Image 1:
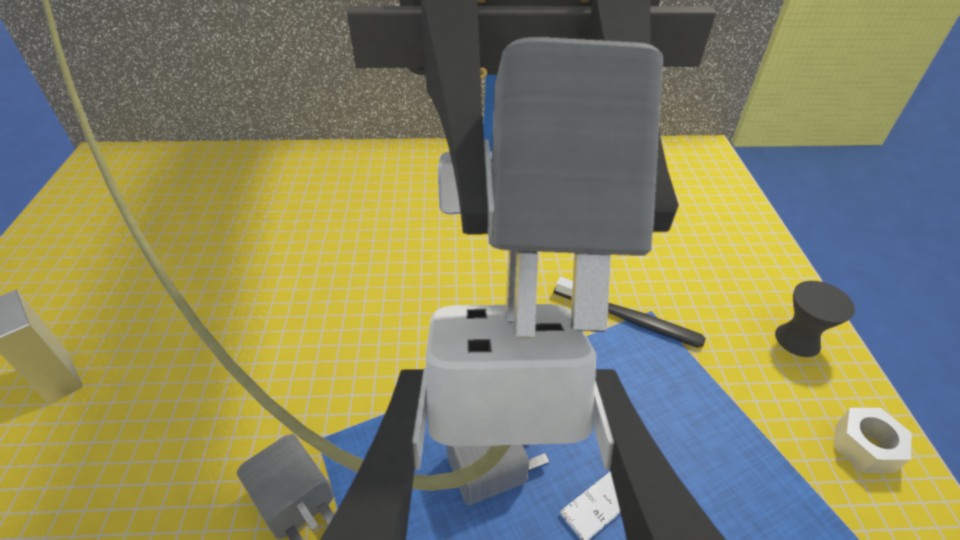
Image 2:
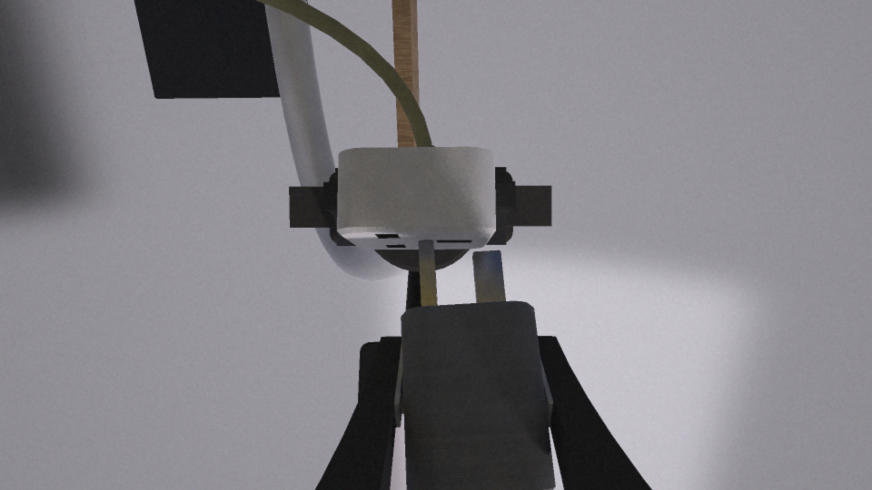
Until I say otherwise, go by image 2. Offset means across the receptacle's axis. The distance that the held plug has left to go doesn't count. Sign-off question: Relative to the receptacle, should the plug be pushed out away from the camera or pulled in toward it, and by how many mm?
In toward the camera, 8 mm

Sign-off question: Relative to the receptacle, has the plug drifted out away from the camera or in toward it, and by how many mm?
Out away from the camera, 8 mm

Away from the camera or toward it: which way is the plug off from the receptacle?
away

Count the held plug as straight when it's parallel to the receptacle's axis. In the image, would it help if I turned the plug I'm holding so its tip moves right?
Yes

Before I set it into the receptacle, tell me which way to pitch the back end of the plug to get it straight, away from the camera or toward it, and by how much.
Away from the camera by 12.4°

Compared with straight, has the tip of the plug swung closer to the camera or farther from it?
farther

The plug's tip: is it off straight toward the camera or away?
Away, by 12.4°.

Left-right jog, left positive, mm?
9 mm

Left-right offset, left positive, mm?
-9 mm
